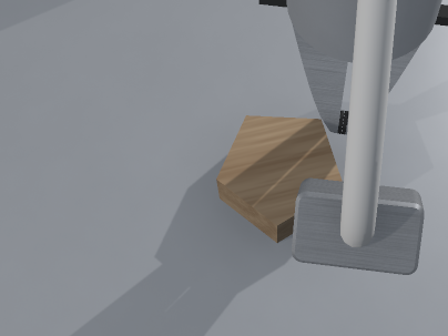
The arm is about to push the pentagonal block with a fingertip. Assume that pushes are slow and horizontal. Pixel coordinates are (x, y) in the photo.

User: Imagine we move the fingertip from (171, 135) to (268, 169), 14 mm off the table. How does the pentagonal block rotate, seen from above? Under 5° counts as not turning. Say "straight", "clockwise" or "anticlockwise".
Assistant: straight
